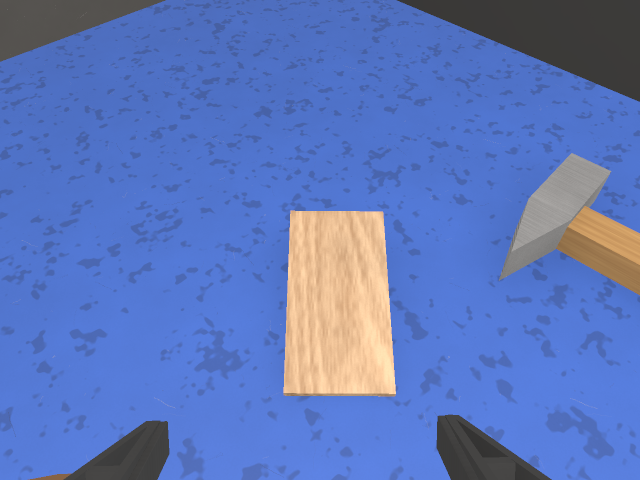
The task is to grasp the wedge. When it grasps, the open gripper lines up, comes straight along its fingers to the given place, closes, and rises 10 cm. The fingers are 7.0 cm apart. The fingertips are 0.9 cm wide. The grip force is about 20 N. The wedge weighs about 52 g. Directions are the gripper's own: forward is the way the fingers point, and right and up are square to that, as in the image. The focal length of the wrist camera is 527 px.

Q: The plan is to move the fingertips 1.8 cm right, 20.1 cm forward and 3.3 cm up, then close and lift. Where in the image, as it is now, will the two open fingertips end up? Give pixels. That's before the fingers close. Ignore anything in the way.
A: (276, 220) and (388, 219)

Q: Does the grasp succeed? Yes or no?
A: Yes
